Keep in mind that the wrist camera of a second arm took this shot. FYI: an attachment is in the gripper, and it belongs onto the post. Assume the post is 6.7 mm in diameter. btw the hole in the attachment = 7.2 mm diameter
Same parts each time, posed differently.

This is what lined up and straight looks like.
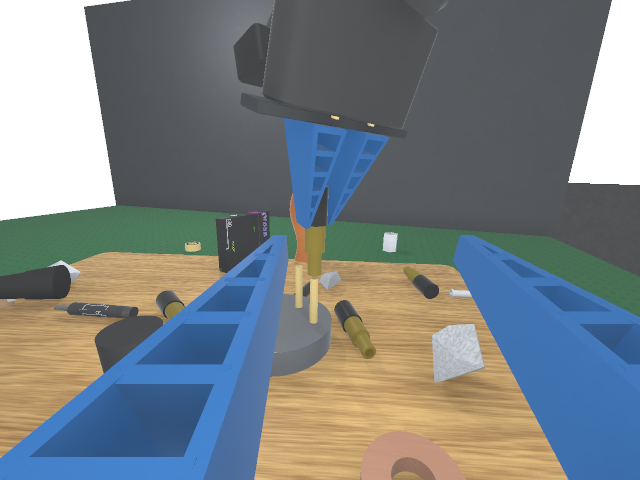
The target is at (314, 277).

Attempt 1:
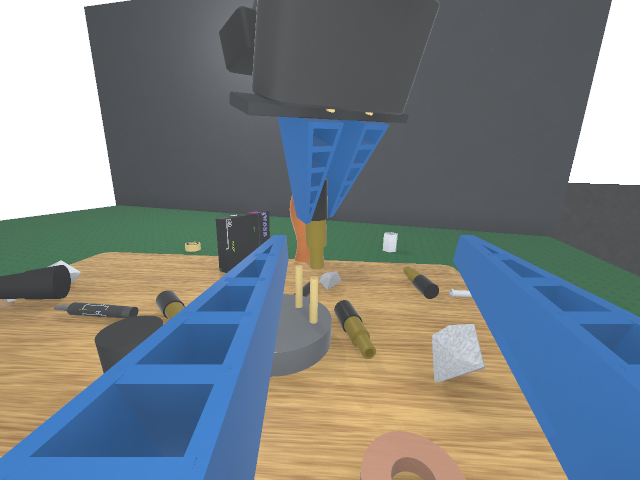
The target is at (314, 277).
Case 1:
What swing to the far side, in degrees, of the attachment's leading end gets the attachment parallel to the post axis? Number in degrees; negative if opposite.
-5

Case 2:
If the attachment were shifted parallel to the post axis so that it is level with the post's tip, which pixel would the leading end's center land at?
(316, 277)

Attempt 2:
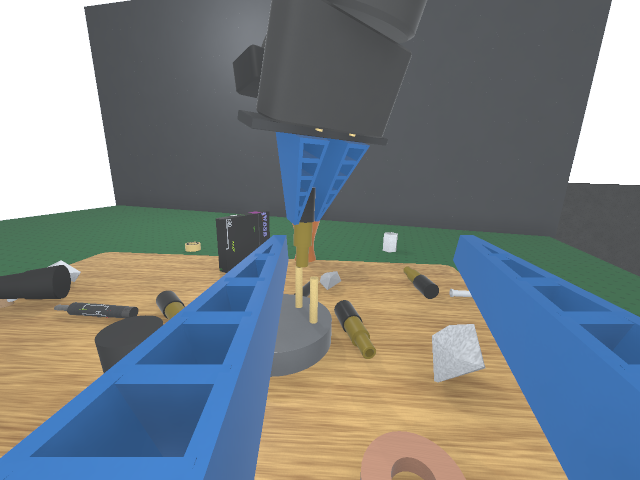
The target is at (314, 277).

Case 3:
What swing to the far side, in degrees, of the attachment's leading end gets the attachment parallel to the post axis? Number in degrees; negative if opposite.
+1

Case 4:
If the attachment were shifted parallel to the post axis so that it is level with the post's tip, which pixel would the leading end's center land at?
(302, 266)
